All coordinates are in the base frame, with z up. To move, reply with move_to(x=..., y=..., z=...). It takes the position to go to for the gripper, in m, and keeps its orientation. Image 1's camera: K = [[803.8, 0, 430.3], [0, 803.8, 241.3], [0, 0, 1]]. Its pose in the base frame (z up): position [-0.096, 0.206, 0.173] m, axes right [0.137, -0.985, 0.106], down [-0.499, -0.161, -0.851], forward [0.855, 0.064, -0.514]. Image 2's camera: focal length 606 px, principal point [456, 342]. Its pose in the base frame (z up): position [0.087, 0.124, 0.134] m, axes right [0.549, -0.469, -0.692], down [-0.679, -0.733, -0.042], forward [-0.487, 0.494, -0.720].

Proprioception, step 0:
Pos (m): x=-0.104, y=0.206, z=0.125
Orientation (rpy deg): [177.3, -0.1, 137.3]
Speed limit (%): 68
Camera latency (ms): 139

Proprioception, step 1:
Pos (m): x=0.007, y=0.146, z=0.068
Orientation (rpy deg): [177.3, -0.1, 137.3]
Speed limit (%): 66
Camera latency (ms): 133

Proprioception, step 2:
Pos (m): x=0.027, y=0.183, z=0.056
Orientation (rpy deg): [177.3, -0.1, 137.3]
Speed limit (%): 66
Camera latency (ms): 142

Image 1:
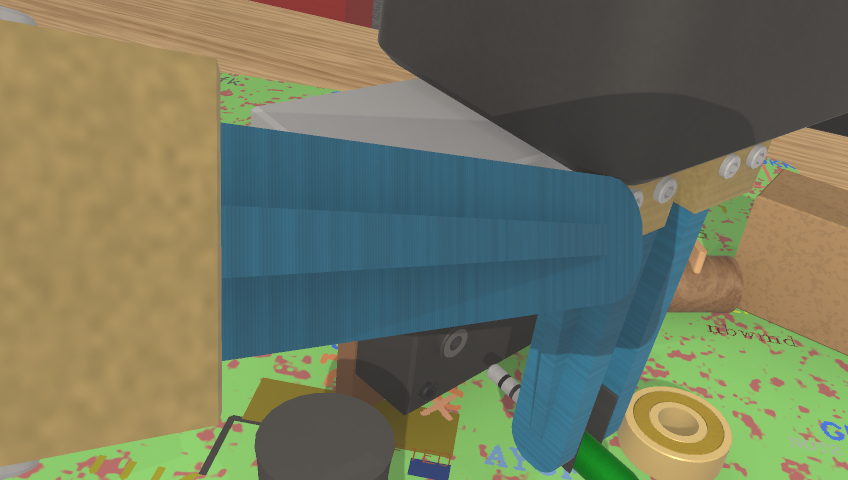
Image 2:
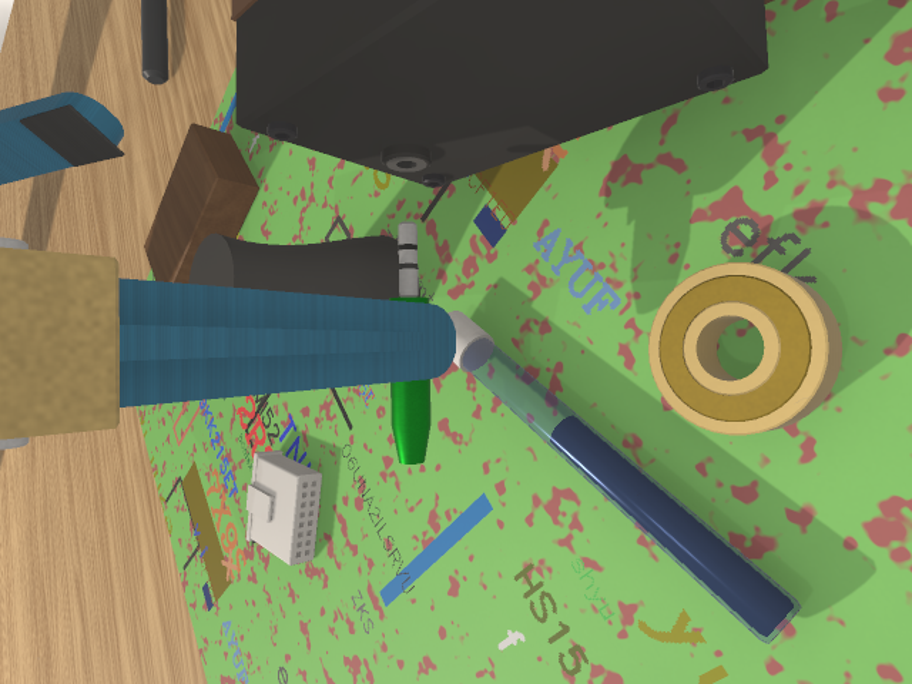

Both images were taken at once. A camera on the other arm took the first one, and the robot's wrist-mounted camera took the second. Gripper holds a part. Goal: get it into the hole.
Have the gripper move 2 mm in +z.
move_to(x=0.027, y=0.183, z=0.058)
